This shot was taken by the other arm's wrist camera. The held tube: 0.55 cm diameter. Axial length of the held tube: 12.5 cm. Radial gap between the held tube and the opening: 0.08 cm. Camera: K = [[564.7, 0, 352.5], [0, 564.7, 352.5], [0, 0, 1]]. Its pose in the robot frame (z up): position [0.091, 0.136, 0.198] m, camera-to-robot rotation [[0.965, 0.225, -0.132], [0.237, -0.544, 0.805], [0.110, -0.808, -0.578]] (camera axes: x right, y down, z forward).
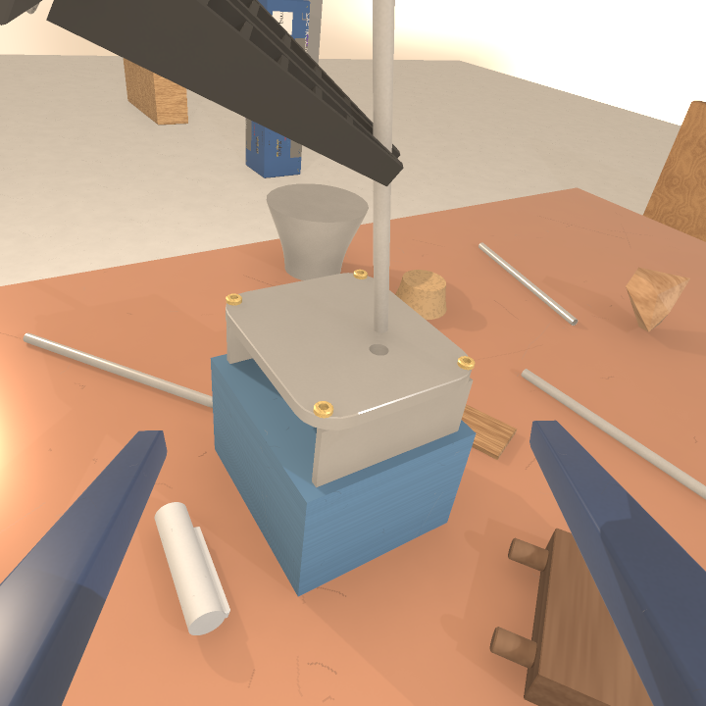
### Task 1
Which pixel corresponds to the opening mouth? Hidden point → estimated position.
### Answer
(378, 349)
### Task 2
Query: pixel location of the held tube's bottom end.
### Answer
(380, 328)
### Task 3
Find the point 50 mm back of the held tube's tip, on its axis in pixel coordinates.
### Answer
(381, 206)
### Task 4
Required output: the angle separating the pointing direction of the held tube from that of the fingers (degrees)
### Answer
49.9°
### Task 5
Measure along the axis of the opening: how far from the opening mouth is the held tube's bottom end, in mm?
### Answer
1.8 mm
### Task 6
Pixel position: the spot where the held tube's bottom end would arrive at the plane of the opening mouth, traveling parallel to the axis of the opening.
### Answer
(380, 332)
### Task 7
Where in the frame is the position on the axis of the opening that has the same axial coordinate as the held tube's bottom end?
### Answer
(379, 345)
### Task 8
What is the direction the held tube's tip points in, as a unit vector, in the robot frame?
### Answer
[0.10, 0.16, -0.98]
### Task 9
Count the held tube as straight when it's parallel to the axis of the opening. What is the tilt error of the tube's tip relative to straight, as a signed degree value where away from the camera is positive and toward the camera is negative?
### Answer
+8.8°
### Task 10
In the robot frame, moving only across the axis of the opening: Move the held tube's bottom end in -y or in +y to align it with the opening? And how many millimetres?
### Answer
-y, 11.5 mm
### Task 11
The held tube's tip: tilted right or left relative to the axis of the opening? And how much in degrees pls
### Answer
Right, 6.7°
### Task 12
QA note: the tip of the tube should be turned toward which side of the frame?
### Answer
Left
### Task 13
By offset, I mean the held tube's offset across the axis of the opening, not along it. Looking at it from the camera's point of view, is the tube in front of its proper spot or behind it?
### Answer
behind
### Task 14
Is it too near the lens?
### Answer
No
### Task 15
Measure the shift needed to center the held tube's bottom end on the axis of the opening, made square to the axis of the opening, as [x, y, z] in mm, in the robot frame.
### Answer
[1.9, -11.5, 0.0]
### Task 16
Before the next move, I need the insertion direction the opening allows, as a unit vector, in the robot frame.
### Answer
[0.00, 0.00, -1.00]
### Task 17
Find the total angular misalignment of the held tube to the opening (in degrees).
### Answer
11.0°
